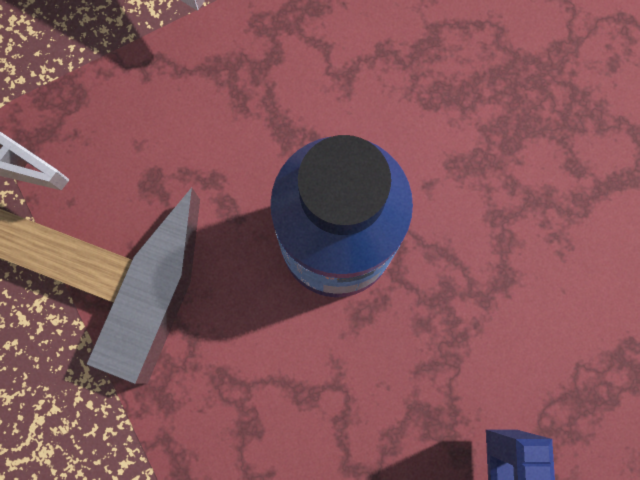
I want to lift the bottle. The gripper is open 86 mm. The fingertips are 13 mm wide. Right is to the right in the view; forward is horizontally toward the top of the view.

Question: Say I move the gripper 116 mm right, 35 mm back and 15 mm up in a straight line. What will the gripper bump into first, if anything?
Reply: The bottle
